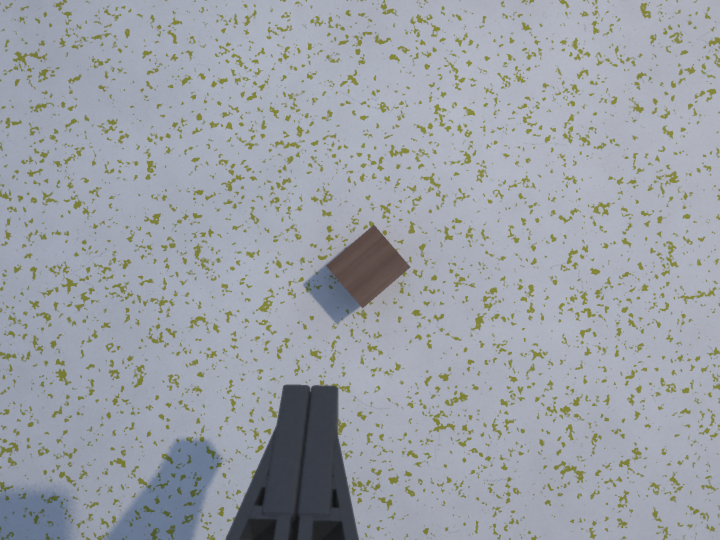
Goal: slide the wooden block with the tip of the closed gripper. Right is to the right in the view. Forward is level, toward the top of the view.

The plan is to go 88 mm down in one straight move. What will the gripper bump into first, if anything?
The table
